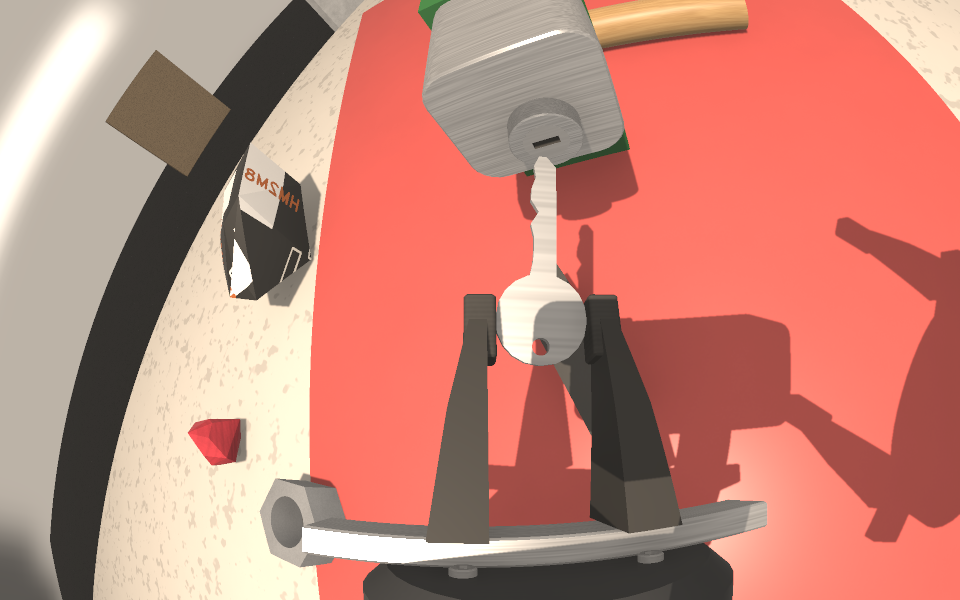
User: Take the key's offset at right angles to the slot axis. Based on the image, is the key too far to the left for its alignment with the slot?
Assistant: Yes
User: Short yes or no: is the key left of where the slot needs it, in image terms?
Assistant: Yes
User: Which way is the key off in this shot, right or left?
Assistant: It's off to the left.
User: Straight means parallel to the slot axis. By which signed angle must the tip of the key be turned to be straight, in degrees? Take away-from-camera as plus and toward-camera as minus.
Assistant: +10.2°
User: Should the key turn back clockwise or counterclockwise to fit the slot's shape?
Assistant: counterclockwise
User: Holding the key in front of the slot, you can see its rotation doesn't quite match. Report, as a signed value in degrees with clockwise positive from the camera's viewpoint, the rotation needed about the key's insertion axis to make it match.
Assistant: -26.3 degrees
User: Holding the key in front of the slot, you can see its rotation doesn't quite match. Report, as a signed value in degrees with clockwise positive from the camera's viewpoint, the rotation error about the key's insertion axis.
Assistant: +26.3 degrees
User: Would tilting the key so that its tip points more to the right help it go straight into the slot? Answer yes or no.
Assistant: no
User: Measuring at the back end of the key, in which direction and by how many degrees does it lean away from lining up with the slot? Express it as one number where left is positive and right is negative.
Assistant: +5.9°
